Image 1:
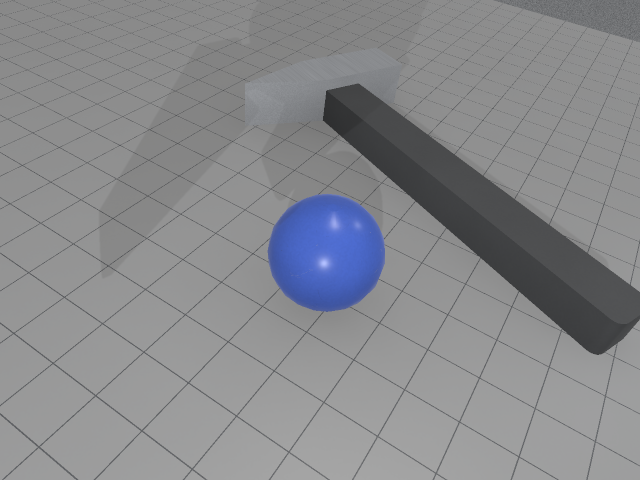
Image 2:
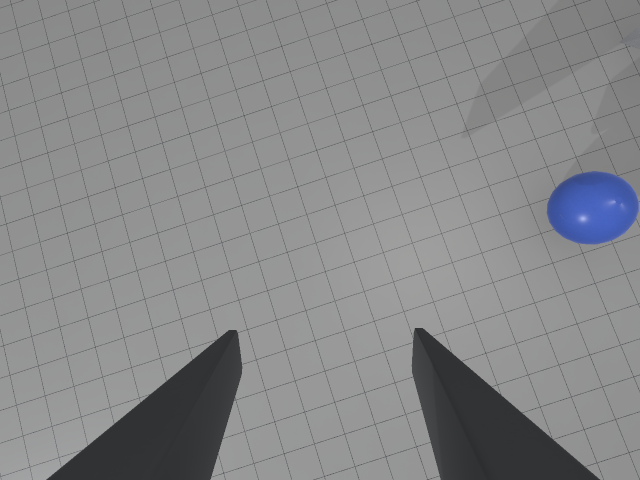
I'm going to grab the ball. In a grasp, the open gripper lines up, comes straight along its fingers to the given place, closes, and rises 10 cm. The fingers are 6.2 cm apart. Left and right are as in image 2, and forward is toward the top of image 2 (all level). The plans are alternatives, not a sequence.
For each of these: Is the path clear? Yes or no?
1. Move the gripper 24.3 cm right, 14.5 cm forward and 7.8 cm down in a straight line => No
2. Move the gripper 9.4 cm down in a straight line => No
